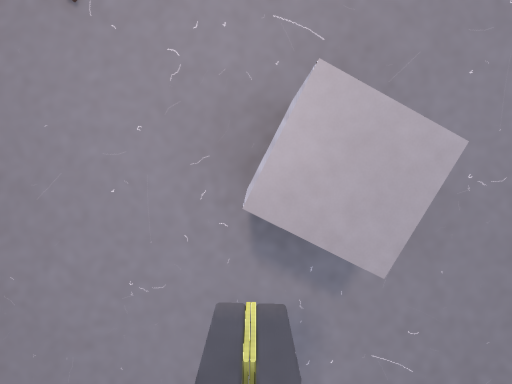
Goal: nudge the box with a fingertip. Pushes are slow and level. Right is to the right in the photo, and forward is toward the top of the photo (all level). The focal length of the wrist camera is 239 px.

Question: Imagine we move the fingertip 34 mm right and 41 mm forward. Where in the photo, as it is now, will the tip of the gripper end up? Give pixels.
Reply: (332, 225)

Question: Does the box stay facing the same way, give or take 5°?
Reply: No
